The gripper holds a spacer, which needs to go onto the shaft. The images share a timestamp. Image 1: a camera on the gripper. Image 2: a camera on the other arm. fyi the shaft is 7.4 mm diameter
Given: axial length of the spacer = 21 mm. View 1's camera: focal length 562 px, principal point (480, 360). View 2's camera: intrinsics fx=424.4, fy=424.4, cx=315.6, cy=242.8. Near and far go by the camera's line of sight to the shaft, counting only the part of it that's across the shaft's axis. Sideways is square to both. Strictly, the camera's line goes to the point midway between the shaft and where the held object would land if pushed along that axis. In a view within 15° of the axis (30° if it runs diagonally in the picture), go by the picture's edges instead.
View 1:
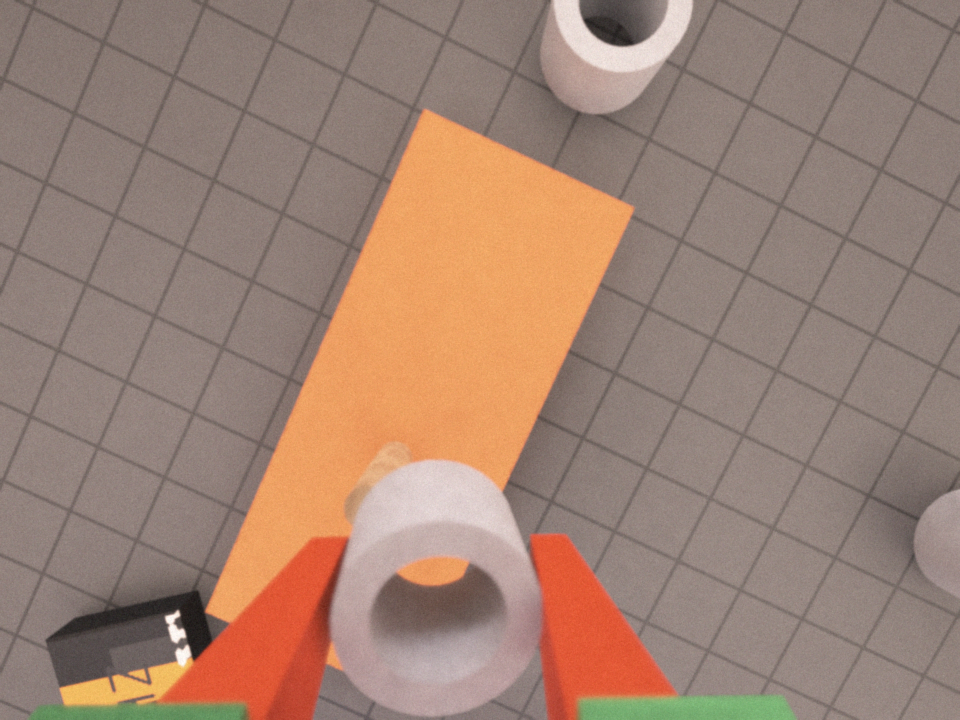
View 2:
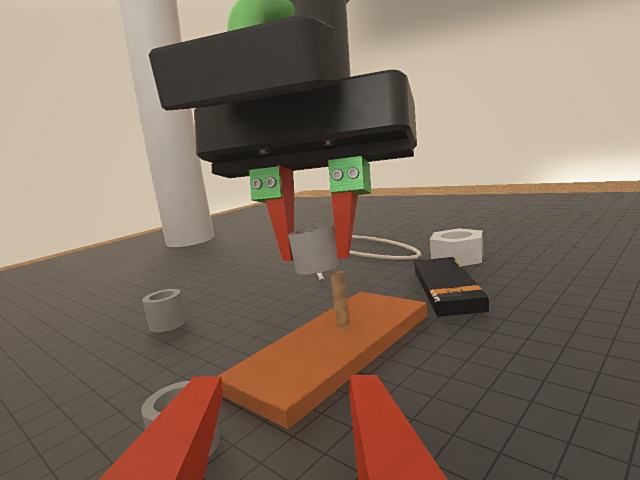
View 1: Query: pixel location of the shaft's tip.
(366, 508)
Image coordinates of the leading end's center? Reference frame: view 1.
(434, 536)
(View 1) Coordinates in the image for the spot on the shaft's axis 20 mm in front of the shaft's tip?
(335, 564)
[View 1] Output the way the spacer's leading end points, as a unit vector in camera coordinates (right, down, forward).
[-0.10, -0.16, 0.98]
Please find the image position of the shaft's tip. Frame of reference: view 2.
(336, 273)
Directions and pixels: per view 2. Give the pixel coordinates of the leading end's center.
(319, 268)
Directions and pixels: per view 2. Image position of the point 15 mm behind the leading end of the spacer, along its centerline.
(313, 241)
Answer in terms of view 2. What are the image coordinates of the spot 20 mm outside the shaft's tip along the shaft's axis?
(332, 236)
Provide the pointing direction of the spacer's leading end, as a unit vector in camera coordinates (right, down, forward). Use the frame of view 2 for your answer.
[0.20, 0.97, 0.13]
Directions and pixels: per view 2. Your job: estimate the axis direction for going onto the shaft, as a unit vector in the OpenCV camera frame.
[0.13, 0.96, 0.23]
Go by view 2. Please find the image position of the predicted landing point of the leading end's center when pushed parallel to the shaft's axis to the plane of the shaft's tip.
(319, 271)
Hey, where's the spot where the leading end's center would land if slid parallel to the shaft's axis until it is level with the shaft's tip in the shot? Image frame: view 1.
(435, 532)
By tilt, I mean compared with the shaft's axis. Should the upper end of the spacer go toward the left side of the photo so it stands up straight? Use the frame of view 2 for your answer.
No
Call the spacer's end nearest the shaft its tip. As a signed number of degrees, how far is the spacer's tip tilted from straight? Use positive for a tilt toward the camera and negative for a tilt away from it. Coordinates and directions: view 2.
+6.1°
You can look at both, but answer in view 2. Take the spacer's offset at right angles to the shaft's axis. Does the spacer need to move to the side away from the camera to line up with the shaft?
No
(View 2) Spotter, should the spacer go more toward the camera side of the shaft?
Yes
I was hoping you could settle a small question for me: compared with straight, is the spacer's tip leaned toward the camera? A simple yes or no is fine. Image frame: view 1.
Yes
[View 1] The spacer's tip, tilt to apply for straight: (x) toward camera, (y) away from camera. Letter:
y
